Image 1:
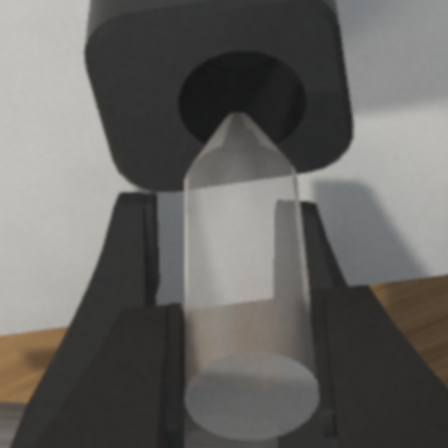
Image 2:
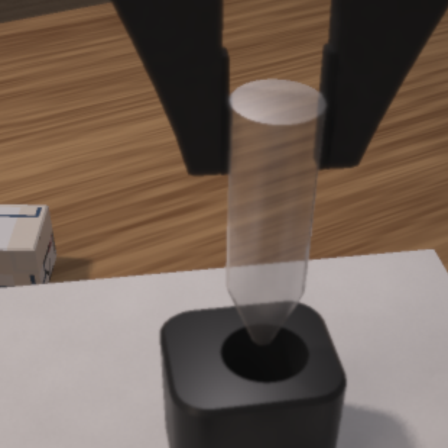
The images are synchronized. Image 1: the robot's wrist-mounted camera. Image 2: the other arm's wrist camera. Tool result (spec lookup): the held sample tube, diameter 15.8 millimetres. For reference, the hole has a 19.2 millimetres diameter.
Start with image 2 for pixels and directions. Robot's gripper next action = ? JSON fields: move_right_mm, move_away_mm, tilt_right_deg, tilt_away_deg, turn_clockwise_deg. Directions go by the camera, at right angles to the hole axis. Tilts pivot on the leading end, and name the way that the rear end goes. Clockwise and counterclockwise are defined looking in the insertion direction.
{"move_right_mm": 0.7, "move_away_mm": 0.4, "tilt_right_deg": 0, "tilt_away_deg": 1, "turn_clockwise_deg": 0}
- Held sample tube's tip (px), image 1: (237, 122)
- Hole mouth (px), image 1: (242, 103)
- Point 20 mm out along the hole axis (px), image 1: (246, 190)
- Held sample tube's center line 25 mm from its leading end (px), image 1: (244, 240)
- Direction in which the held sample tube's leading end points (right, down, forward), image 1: [-0.03, -0.62, 0.78]
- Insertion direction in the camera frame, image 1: [-0.03, -0.61, 0.79]
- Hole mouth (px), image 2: (264, 352)
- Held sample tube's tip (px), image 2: (262, 338)
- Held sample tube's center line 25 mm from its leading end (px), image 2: (268, 238)
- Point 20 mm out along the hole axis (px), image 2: (269, 276)
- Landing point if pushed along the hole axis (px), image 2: (261, 353)
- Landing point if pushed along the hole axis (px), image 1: (237, 105)
